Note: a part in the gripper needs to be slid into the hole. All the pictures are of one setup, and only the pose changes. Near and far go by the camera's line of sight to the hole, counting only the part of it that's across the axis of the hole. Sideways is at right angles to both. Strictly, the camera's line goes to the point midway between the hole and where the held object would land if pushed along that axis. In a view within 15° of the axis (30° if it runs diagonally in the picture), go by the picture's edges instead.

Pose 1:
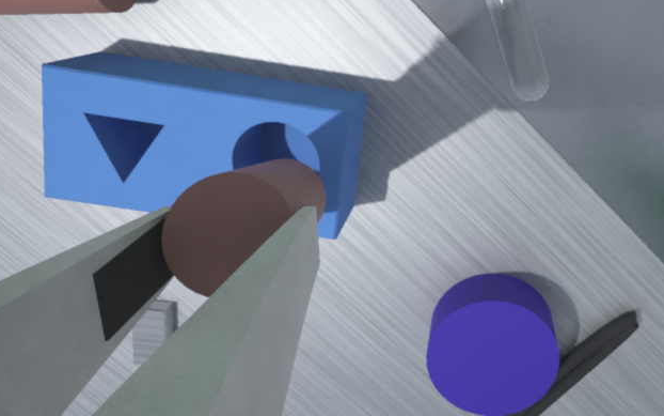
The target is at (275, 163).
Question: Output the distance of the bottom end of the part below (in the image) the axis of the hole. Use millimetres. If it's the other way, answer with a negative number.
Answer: 8
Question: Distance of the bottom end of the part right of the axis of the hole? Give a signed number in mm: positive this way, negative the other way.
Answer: 8
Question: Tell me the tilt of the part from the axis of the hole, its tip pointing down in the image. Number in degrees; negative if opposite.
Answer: 17
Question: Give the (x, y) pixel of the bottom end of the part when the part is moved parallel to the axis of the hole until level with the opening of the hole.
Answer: (297, 183)

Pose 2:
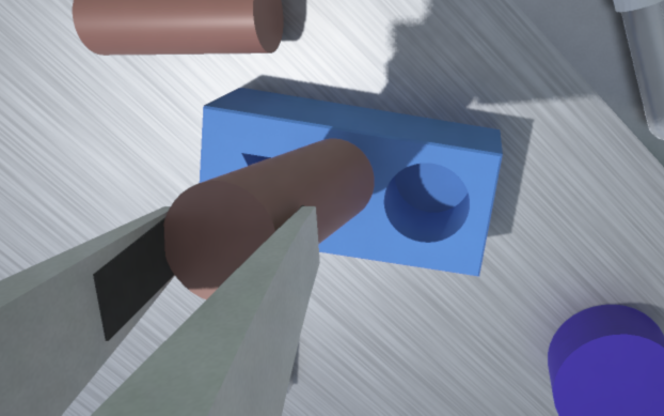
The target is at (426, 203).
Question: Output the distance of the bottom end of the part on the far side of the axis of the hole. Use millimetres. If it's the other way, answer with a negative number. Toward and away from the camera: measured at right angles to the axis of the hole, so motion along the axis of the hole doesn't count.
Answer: -1
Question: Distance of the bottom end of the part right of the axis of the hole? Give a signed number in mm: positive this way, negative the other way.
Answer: -35
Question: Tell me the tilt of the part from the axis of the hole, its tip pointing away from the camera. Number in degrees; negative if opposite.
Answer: 5
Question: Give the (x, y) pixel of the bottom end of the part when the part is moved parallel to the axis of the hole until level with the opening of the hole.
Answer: (344, 165)

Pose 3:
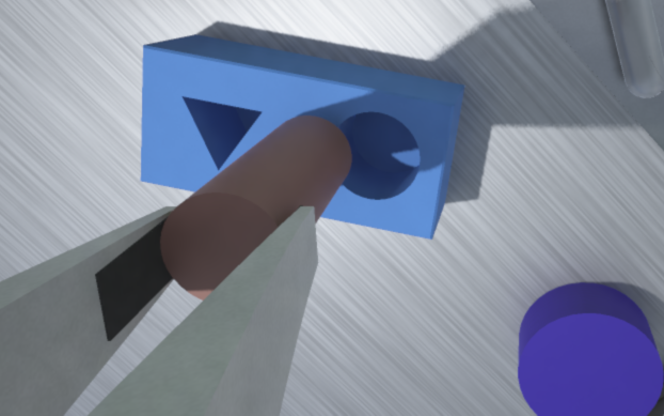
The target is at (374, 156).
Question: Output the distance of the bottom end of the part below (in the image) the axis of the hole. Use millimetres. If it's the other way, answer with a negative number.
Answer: -1
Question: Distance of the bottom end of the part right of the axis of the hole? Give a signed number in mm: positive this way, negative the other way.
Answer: -22
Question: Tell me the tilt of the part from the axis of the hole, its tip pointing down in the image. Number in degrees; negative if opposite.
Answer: 0
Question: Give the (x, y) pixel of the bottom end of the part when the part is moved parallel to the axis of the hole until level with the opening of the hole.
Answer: (314, 151)

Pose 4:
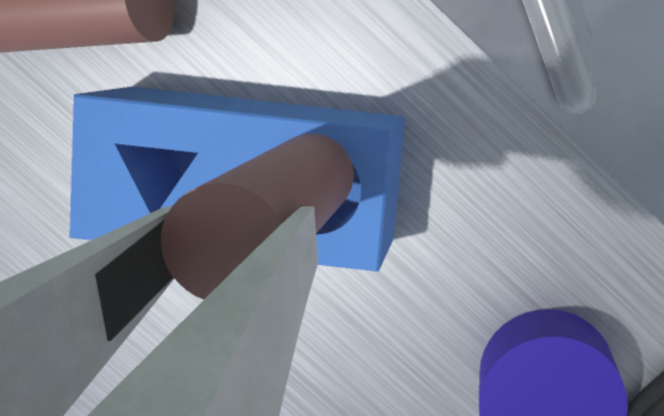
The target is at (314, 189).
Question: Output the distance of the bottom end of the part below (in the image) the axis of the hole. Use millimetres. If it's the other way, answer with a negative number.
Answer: -6
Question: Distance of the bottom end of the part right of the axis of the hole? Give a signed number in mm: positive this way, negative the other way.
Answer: 0
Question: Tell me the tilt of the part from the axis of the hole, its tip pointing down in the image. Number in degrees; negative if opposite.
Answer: 0
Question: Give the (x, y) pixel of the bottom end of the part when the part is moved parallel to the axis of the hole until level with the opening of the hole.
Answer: (312, 174)

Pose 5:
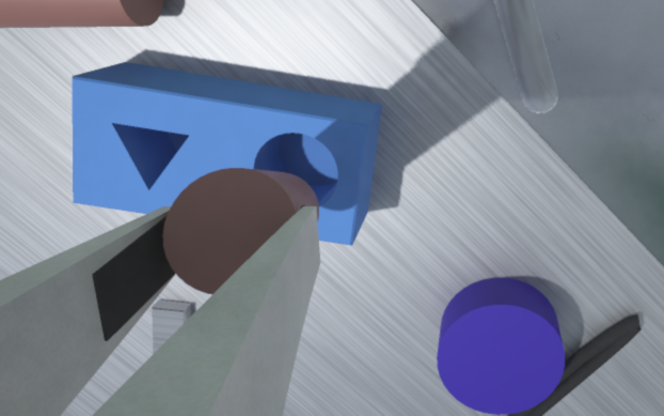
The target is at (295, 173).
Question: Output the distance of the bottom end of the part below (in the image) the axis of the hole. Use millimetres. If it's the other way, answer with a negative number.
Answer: 6
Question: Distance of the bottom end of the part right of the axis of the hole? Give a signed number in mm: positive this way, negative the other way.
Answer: 1
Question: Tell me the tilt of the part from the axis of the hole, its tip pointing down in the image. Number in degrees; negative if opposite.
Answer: 22
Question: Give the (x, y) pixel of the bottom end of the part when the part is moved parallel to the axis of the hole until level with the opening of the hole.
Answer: (299, 186)

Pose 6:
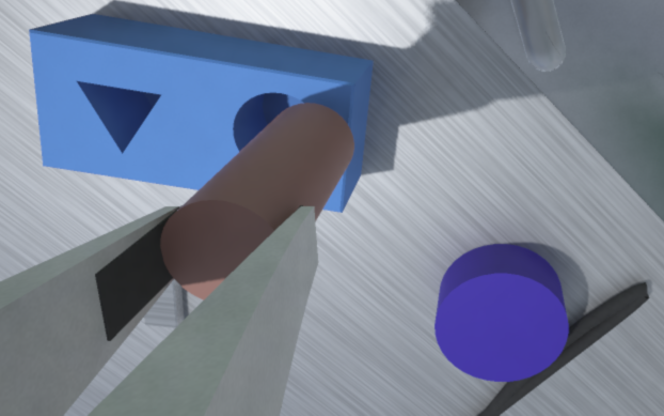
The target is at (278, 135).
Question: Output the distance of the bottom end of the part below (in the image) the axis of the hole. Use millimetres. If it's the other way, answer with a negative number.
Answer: -1
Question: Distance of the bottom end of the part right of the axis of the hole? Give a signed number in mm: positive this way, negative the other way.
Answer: 15
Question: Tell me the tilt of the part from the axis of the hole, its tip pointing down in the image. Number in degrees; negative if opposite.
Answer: 0
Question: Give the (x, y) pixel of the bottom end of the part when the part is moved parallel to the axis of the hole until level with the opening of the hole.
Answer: (318, 134)

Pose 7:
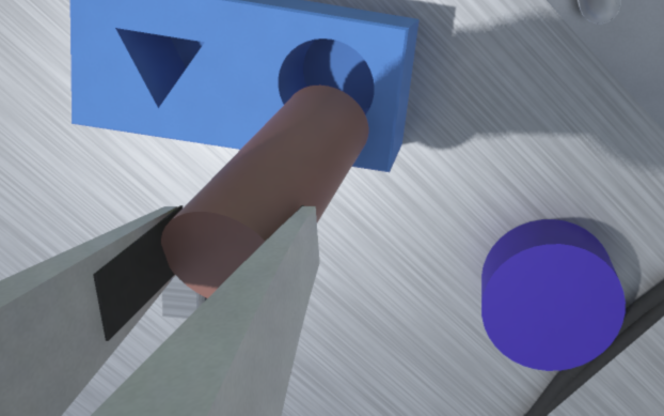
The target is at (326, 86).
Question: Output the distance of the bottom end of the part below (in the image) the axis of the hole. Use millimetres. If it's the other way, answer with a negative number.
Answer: 12
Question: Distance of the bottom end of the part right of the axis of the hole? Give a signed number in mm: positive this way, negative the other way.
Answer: 1
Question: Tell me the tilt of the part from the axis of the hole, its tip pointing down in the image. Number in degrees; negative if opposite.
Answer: -13
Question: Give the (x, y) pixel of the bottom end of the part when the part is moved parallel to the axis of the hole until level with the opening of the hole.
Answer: (330, 120)

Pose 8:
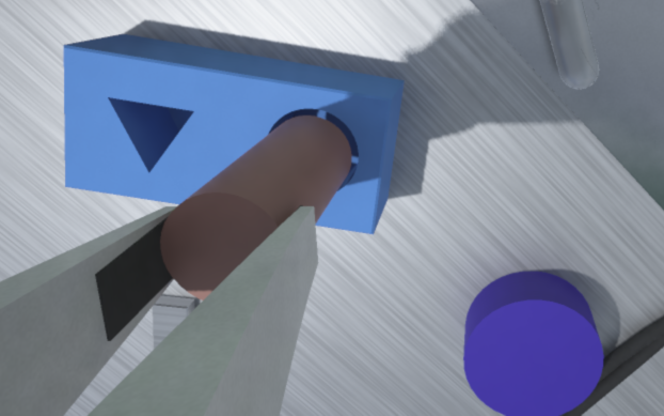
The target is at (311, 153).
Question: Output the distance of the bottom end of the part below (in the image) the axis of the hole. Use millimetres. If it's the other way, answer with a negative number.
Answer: 0
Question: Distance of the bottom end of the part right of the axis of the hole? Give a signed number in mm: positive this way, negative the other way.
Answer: 0
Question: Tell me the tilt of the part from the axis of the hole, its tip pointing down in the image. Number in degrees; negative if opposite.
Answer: 0
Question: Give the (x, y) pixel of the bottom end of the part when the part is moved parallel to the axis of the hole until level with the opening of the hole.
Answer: (311, 153)
